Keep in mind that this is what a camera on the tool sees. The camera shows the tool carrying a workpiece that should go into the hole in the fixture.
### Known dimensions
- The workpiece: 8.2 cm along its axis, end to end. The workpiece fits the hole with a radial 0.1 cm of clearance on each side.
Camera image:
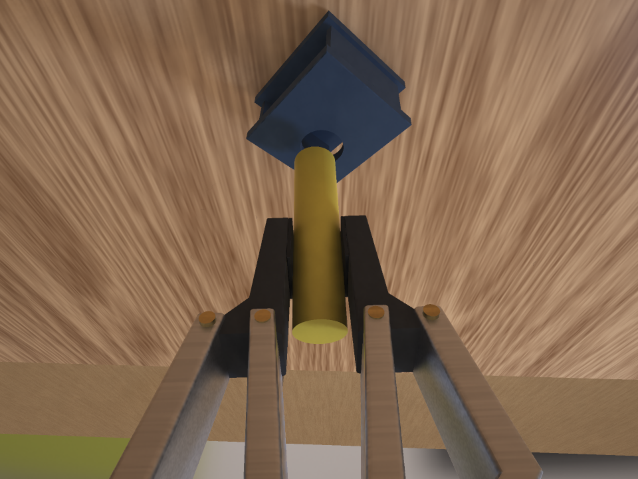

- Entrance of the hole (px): (321, 147)
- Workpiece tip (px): (314, 162)
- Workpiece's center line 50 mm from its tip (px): (317, 252)
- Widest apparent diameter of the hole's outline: 43 px
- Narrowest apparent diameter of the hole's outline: 34 px
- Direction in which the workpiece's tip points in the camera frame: [-0.03, -0.79, 0.62]
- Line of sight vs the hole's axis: 40 deg
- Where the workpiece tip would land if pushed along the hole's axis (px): (315, 146)
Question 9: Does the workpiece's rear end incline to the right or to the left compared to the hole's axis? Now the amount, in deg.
Right, 4 deg
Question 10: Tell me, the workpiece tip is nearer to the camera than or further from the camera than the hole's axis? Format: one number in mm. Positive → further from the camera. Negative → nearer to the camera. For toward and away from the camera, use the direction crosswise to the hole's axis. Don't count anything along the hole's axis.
-0.6
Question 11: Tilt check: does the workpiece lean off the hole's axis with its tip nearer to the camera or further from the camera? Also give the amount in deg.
0 deg
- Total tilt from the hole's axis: 4 deg
